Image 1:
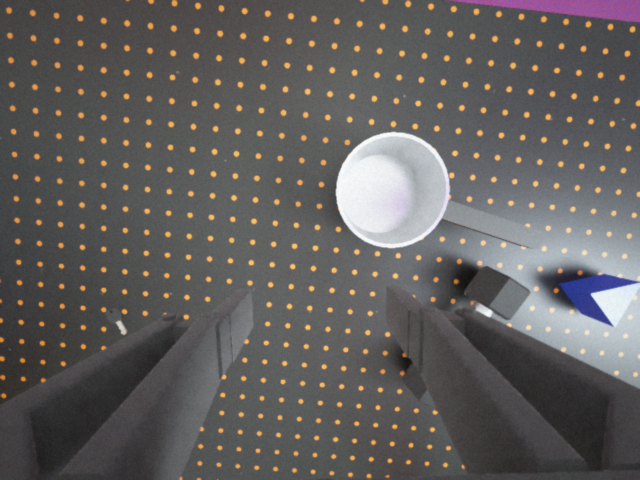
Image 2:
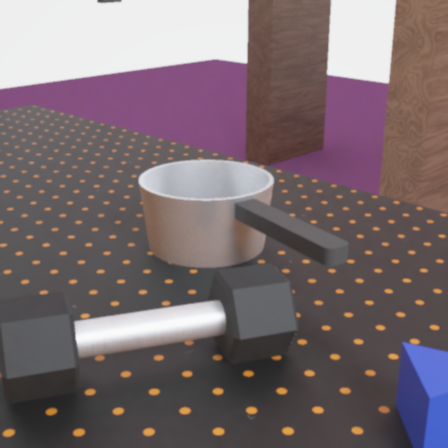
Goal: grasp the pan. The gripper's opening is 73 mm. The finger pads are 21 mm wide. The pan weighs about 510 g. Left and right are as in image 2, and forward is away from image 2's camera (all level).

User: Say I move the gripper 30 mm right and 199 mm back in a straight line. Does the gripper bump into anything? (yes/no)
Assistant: no
